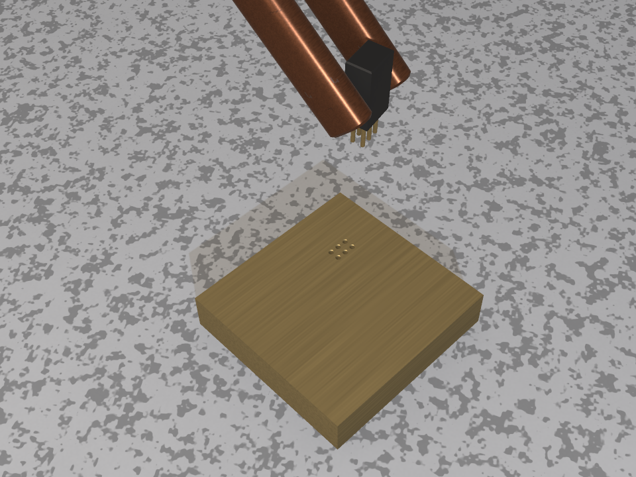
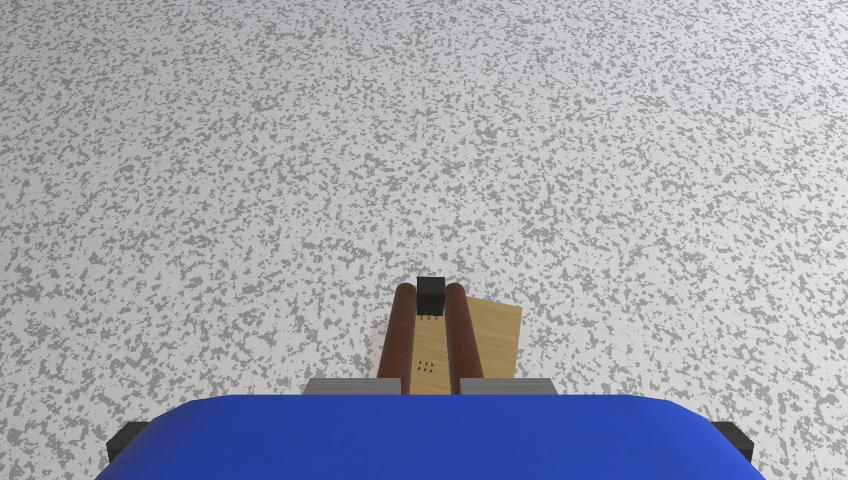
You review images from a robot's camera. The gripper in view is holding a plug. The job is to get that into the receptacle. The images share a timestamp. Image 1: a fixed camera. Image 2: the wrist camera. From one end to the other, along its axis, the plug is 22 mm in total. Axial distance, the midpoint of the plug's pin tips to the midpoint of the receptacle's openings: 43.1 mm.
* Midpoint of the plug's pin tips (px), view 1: (363, 136)
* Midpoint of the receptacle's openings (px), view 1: (341, 249)
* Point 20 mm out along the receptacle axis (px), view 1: (342, 196)
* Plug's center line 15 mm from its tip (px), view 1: (367, 83)
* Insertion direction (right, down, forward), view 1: [0.02, 0.65, 0.76]
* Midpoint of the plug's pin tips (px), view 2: (428, 315)
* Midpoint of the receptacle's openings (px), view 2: (425, 366)
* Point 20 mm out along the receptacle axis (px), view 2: (425, 352)
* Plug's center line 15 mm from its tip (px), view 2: (430, 295)
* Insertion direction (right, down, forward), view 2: [-0.02, 0.50, 0.86]
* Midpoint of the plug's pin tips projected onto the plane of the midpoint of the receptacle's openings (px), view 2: (427, 352)
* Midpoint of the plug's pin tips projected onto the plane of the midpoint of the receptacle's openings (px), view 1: (359, 261)
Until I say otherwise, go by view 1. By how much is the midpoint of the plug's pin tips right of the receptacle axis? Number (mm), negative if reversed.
4.7
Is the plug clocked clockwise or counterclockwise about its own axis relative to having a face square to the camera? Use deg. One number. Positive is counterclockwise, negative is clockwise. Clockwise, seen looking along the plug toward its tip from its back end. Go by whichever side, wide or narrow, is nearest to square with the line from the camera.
-29
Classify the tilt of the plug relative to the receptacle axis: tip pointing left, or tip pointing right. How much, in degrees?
2° left
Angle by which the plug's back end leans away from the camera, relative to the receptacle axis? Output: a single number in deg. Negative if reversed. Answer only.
-2
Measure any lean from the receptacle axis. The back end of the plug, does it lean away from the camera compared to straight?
No
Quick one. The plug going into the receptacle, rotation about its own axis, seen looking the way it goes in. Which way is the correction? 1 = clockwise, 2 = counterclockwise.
1
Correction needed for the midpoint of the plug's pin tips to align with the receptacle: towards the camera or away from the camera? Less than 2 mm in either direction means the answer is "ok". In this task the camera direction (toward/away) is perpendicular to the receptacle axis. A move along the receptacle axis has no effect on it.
Away
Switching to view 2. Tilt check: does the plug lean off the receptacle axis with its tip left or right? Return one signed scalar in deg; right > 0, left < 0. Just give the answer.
-1
